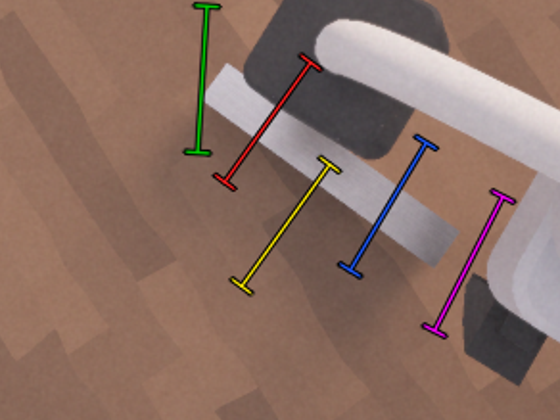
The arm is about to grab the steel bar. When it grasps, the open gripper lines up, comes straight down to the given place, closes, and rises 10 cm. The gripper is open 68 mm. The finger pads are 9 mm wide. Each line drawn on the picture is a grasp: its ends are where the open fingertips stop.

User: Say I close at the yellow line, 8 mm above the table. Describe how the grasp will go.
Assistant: A finger hits the steel bar on the way in.
